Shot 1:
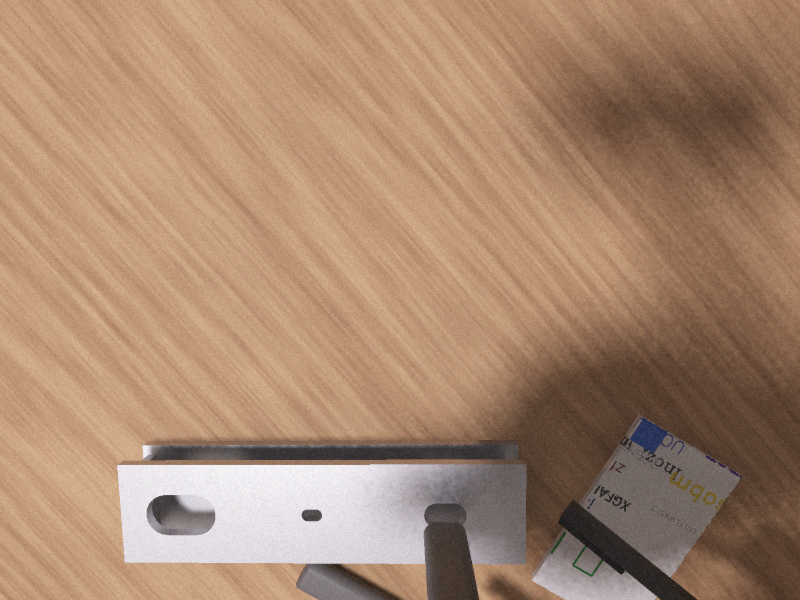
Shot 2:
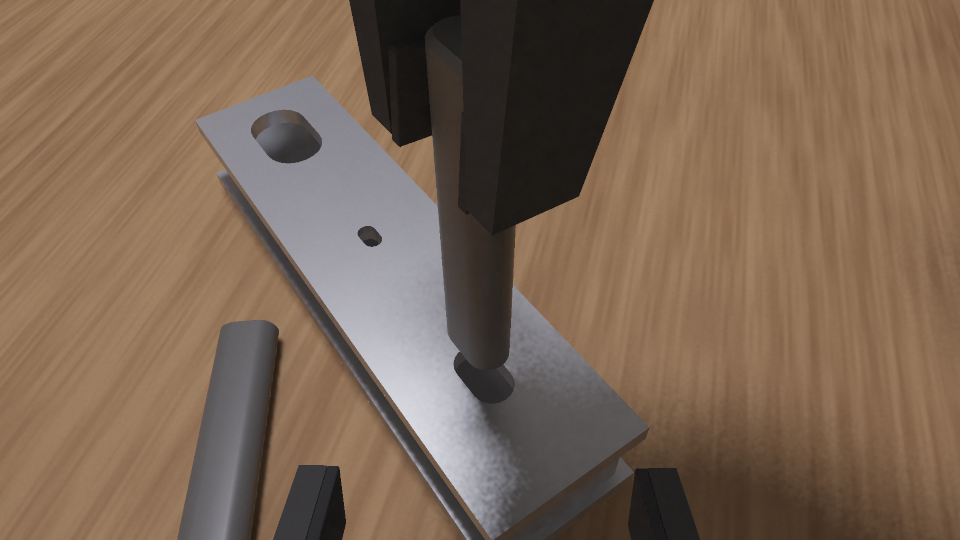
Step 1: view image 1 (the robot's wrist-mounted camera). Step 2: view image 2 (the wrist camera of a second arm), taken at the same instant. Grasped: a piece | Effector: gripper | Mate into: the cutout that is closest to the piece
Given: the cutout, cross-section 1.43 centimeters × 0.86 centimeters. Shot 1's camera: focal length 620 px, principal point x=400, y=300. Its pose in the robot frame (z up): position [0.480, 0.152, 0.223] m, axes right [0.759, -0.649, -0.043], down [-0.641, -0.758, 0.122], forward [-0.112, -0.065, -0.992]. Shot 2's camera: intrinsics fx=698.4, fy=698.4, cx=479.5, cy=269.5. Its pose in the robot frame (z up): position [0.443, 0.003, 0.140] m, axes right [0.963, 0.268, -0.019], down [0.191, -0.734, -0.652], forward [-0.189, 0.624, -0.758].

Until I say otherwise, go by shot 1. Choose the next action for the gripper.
Swing the piece's tail end 2 degrees to the left, pivoting on its leading end. Move the piece 1 mm to the right and 1 mm toward the viewer. Then guide it straight in.
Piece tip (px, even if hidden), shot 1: x=444, y=532
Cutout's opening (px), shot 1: x=445, y=515
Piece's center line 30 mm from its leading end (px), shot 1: x=451, y=588
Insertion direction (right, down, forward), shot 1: [0.04, -0.12, 0.99]
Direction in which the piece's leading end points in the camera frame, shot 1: [0.01, -0.13, 0.99]
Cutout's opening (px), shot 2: x=483, y=373
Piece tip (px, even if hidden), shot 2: x=478, y=342
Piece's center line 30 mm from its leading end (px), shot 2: x=476, y=234
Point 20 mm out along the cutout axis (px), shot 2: x=481, y=311
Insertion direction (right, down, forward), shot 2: [0.02, 0.65, 0.76]
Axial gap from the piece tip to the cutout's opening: 10 mm
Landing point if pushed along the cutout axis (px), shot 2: x=479, y=373
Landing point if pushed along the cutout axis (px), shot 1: x=443, y=517

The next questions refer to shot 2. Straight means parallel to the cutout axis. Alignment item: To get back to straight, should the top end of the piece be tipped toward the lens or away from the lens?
The top end should be tipped 2° away from the lens.

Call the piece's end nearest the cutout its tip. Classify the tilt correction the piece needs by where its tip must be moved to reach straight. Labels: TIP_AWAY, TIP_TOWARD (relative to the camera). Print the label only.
TIP_TOWARD
